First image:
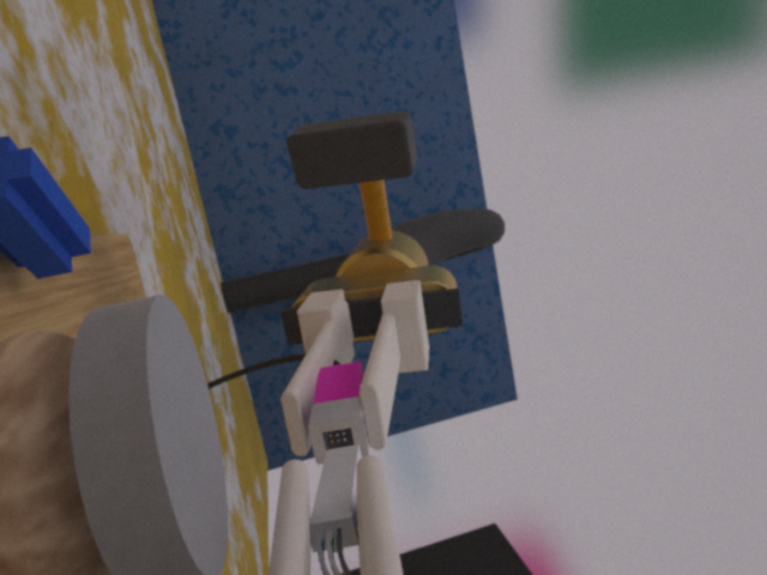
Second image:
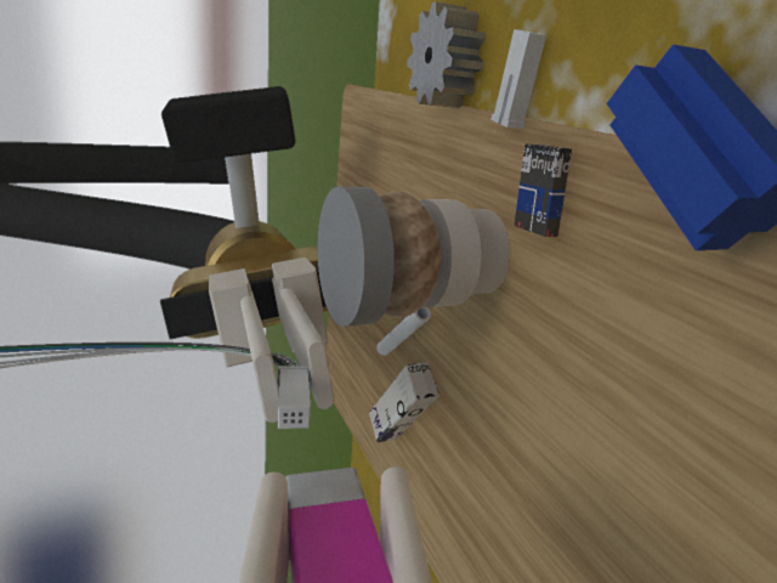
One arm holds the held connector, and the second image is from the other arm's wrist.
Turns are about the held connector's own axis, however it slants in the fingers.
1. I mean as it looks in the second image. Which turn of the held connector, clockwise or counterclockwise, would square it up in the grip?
Counterclockwise
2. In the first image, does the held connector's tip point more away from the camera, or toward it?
Away
